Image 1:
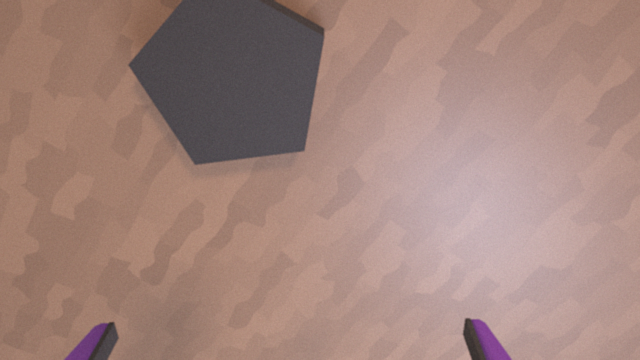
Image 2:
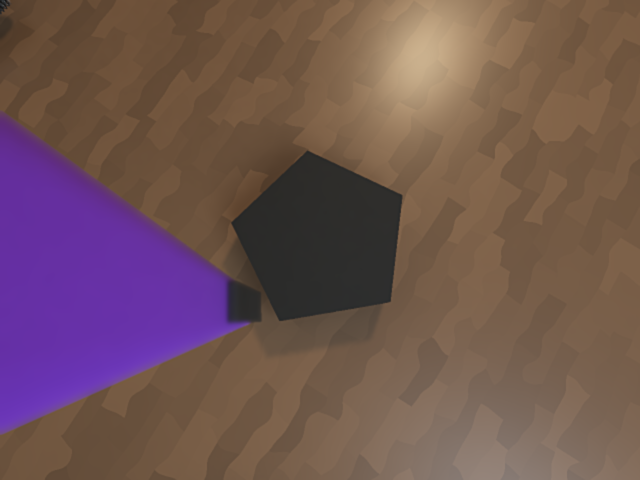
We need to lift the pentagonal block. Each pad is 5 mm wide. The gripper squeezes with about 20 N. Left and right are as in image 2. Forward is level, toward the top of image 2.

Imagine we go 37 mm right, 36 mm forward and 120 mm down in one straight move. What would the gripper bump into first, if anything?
The pentagonal block
